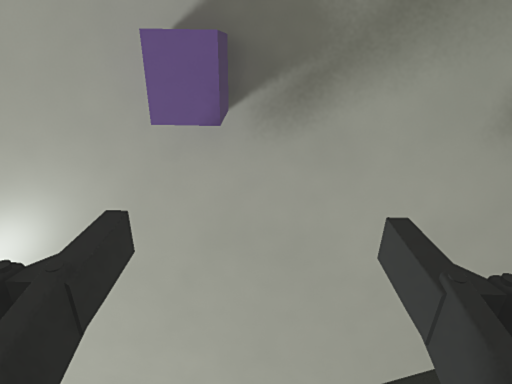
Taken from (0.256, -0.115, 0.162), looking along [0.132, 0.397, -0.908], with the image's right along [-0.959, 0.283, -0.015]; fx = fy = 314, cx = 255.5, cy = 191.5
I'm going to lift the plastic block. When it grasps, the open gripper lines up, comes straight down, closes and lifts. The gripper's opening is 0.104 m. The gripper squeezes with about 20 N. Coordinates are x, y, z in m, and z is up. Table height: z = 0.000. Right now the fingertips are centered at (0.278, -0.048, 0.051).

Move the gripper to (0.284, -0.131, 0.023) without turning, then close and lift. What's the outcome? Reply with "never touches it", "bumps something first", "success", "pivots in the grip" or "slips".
success
